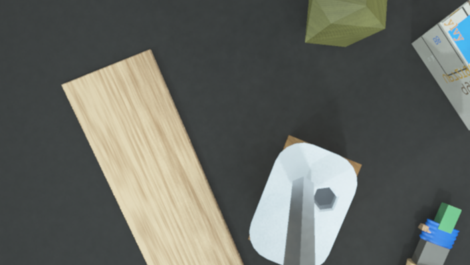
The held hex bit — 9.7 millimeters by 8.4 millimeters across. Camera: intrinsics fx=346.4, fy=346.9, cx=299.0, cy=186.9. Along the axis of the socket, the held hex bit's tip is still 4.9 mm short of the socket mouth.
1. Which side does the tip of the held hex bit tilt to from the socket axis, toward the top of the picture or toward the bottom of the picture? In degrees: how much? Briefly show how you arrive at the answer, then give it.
Tip at [302, 186]
30 mm back along its center line: [300, 228]
If it were straight, that would be at [298, 197]
The difference has a component of 31.7 px toward the bottom of the picture
At about 3.15 px/mm, that's 31.7 / 3.15 = 10.1 mm
Its back end leans asin(10.1 / 30) = 20° that way, so its tip points toward the top of the picture
Final answer: 20° up
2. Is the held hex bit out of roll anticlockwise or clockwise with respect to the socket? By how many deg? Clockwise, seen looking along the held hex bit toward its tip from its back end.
16° anticlockwise
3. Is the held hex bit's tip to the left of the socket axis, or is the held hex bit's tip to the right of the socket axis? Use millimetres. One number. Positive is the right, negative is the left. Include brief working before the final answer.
Tip at [302, 186], socket at [324, 198]
Gap along the axis ≈ 4.9 mm
Pushed straight in, it lands at [303, 185]
Its miss has a component of 21.5 px to the left
Scale that way ≈ 2.44 px/mm
Offset = 21.5 / 2.44 = 8.8 mm
Final answer: -8.8
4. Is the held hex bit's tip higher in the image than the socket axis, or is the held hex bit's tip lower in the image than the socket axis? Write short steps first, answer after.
Tip at [302, 186], socket at [324, 198]
Gap along the axis ≈ 4.9 mm
Pushed straight in, it lands at [303, 185]
Its miss has a component of 13.1 px toward the top of the picture
Scale that way ≈ 2.42 px/mm
Offset = 13.1 / 2.42 = 5.4 mm
Final answer: Higher
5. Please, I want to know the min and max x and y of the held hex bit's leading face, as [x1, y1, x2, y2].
[293, 177, 312, 195]
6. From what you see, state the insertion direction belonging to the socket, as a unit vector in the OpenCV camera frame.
[0.05, -0.11, 0.99]
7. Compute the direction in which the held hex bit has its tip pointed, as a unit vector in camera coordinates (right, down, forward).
[0.03, -0.44, 0.90]
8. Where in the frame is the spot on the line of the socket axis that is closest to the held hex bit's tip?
[324, 200]
